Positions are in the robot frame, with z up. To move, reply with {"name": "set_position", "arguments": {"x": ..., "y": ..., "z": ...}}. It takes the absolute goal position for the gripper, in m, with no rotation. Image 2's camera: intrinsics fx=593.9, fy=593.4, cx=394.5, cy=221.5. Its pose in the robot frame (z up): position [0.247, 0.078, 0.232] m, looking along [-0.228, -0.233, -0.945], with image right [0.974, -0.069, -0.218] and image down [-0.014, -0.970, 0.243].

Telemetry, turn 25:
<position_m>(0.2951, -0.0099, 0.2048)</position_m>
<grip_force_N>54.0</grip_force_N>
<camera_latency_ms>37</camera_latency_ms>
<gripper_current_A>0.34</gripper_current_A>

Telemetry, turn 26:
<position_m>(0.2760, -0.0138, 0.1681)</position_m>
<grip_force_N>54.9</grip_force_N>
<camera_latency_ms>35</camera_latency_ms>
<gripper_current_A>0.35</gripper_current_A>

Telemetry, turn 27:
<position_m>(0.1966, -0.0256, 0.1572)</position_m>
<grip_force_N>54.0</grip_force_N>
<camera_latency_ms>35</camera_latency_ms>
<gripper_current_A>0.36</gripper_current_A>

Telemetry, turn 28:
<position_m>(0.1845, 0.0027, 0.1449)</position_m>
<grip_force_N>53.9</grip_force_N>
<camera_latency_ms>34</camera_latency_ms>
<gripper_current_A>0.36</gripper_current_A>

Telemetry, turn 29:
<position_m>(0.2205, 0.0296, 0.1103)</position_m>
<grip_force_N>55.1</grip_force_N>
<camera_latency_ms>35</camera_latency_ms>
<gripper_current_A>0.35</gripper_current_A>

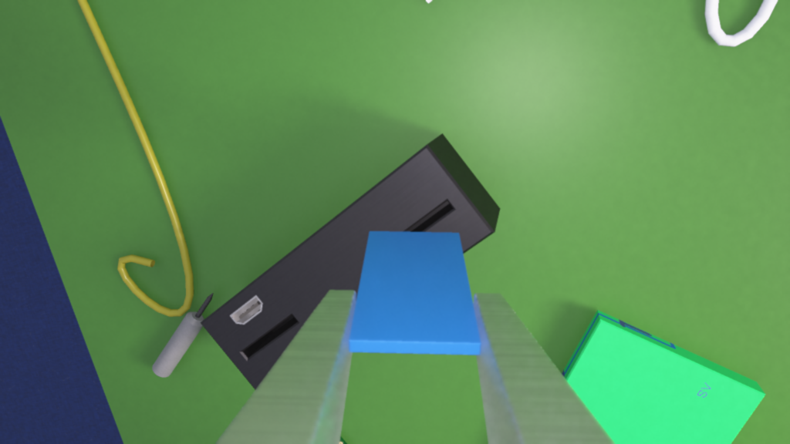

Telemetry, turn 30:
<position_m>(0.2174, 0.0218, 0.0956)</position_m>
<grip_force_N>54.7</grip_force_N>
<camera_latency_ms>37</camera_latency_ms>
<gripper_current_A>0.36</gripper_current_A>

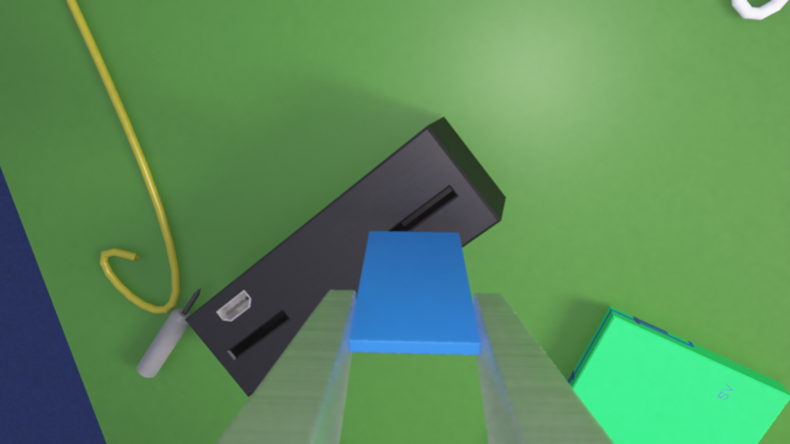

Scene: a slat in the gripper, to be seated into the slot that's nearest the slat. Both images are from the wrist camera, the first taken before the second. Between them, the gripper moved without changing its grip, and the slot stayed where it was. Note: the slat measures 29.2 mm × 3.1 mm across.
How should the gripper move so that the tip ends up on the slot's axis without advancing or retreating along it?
{"name": "set_position", "arguments": {"x": 0.2175, "y": 0.0262, "z": 0.0956}}

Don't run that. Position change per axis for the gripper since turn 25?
(-0.0777, 0.0317, -0.1092)

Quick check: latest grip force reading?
54.7 N
